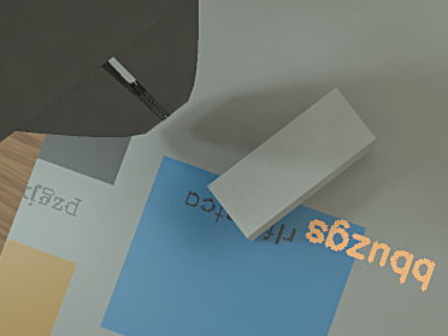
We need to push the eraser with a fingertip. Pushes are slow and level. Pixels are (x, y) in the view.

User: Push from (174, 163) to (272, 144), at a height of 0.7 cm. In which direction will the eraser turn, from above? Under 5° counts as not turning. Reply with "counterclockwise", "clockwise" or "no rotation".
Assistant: no rotation
